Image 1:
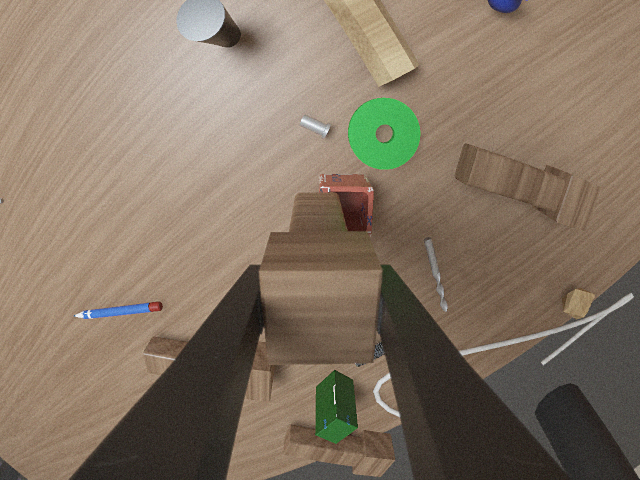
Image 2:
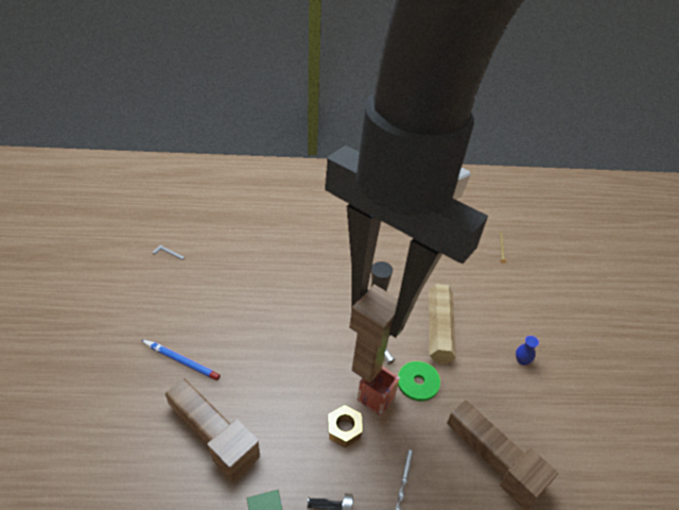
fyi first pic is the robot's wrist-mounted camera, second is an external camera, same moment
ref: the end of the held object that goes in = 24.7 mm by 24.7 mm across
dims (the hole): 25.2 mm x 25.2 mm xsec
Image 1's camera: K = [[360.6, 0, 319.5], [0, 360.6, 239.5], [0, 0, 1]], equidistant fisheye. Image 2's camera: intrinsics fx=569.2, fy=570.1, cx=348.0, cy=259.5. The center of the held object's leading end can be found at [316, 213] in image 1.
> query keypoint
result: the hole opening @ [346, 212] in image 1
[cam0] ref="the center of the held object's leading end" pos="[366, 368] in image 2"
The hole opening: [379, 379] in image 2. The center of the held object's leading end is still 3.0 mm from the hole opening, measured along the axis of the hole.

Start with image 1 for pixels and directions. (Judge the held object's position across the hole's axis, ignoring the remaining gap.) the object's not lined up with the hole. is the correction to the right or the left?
to the right

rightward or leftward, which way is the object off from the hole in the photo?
leftward

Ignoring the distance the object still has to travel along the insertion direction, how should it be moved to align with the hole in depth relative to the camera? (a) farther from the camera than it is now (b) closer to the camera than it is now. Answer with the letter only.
a

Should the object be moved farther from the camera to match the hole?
Yes

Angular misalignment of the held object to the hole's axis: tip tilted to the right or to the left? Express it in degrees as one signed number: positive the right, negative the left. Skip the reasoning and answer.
-1
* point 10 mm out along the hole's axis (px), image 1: [347, 218]
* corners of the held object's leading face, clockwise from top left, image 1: [295, 193], [338, 192], [337, 232], [296, 232]
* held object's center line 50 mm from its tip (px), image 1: [318, 248]
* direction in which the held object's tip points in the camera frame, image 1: [-0.02, -0.38, 0.93]
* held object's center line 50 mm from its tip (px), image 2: [372, 341]
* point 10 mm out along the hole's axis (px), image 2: [380, 374]
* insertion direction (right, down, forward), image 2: [-0.06, 0.68, 0.73]
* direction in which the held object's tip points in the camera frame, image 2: [-0.08, 0.67, 0.74]
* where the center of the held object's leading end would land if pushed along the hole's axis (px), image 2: [366, 370]
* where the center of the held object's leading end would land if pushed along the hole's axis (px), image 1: [316, 211]
